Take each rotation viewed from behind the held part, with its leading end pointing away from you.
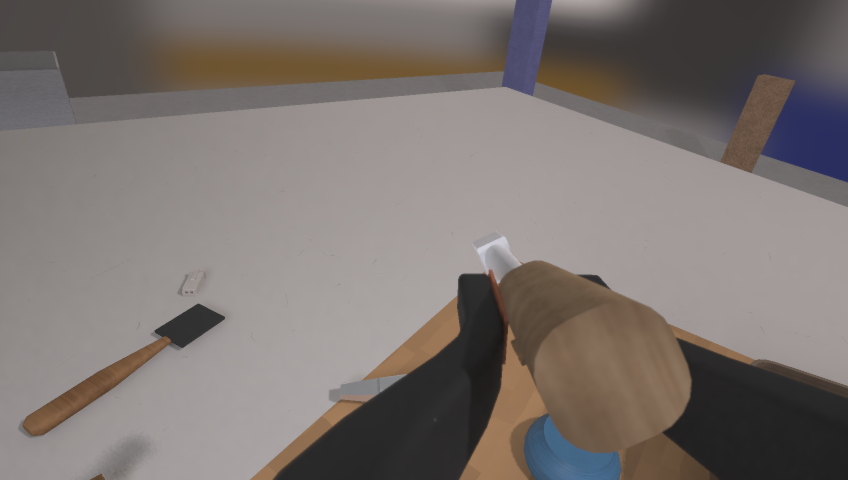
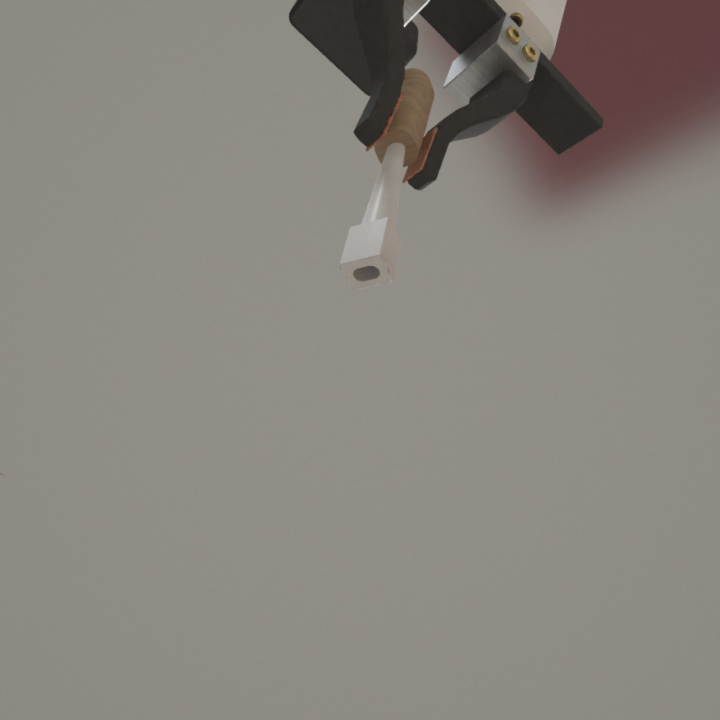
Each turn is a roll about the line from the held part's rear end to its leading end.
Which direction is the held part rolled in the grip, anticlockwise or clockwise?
anticlockwise
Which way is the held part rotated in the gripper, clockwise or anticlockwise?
anticlockwise
